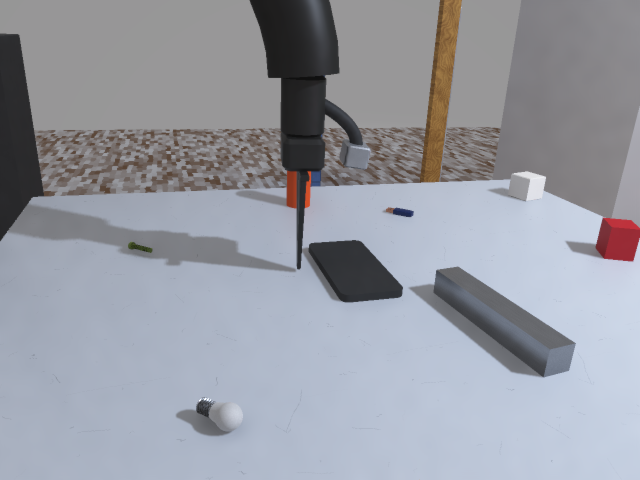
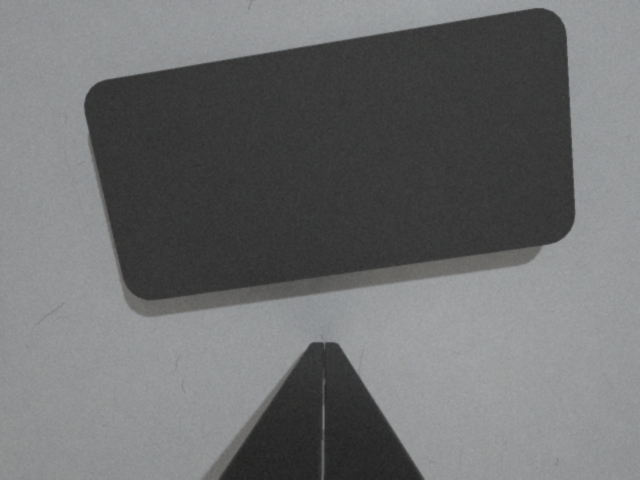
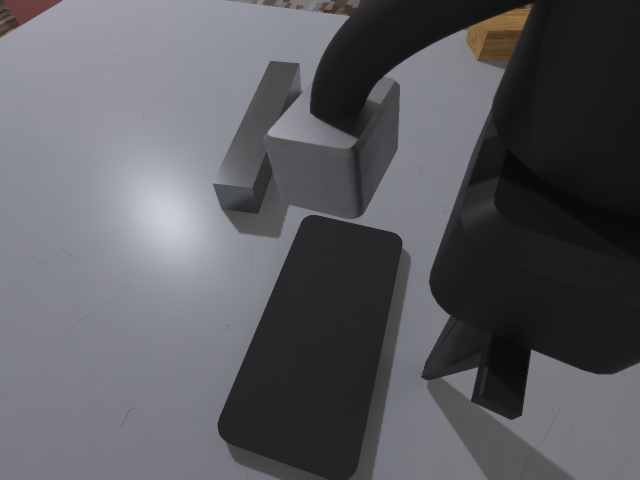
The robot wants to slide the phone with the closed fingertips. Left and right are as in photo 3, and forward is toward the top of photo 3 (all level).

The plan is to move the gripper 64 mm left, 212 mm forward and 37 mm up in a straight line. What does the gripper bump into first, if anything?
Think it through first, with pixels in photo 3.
Path of the gripper's tip: (426, 371) to (312, 86)
Height above the table: 4 mm to 42 mm
Nothing is in the way.
Answer: Nothing
